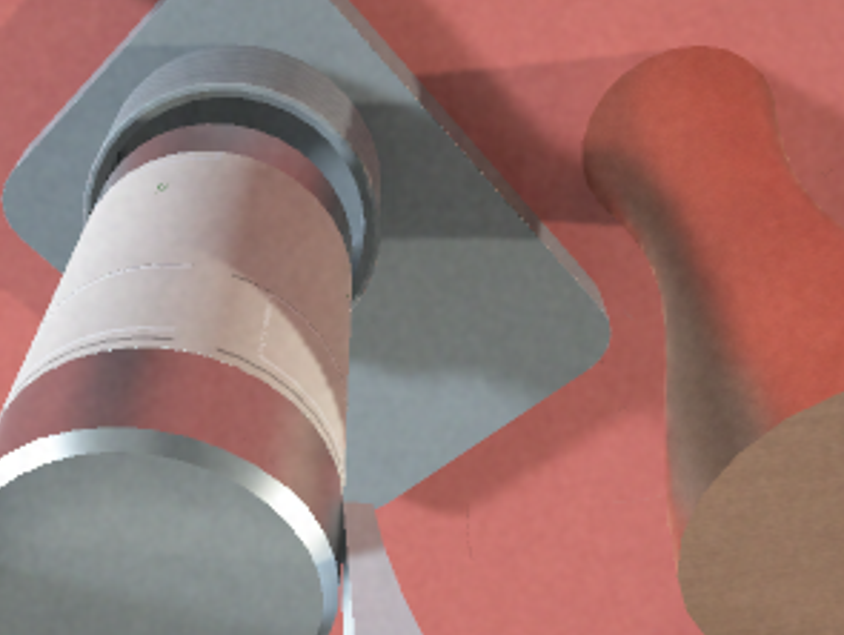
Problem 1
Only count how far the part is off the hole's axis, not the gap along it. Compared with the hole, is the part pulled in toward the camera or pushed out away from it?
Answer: Pulled in
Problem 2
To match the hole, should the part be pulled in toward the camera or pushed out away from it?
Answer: Pushed out
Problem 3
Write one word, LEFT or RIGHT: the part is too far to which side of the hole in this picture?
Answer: LEFT
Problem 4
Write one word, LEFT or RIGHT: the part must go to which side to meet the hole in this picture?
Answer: RIGHT
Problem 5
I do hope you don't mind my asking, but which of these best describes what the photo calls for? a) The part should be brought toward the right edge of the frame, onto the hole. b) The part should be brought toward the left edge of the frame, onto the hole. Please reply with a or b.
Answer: a
